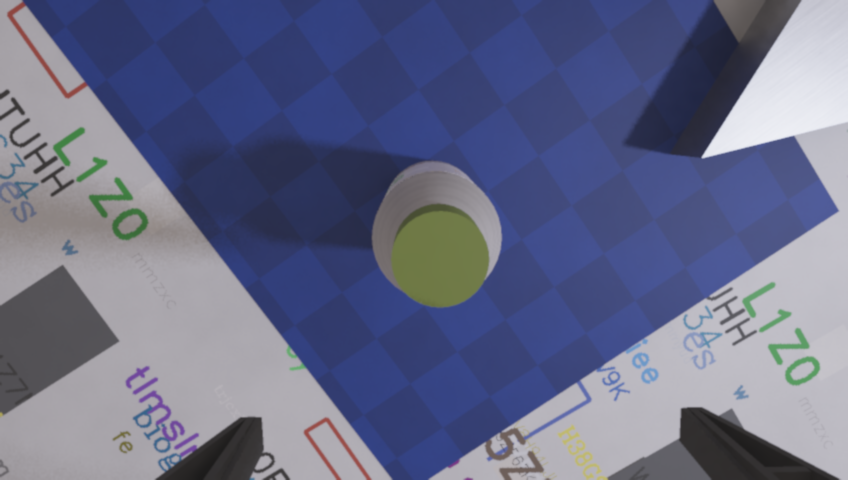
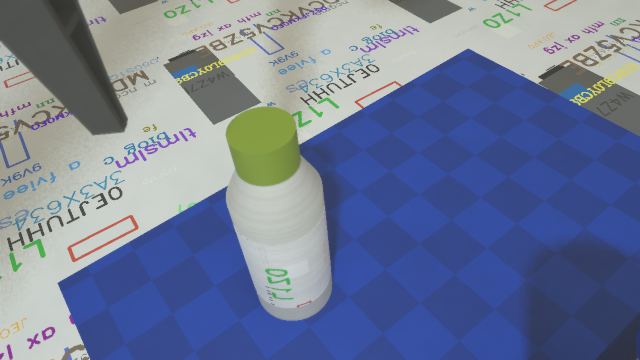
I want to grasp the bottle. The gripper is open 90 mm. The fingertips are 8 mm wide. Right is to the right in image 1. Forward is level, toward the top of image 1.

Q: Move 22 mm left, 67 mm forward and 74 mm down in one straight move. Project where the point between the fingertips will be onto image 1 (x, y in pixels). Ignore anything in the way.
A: (384, 117)

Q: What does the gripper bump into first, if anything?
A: Nothing
